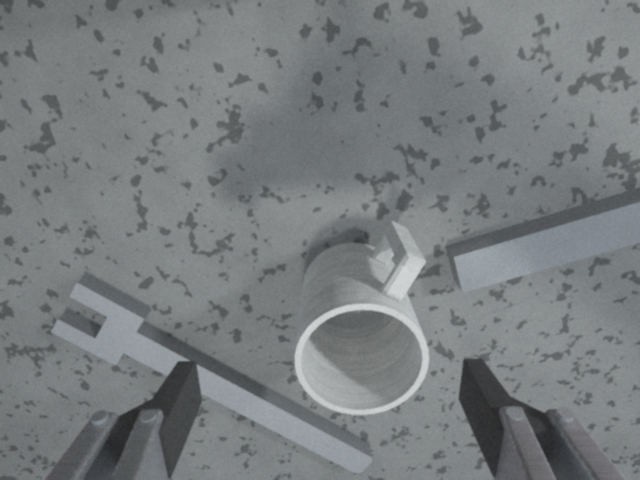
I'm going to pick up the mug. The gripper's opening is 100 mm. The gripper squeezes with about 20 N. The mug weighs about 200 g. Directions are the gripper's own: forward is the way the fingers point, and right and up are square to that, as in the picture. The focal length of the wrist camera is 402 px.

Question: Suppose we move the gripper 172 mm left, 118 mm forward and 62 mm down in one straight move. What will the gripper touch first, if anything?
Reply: Nothing

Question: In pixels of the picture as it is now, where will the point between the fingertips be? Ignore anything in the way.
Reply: (90, 340)

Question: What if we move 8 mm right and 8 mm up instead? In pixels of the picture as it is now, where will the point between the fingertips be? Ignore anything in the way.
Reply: (350, 363)

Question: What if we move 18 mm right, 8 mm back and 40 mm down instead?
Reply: (377, 475)

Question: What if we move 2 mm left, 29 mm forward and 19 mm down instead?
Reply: (325, 370)
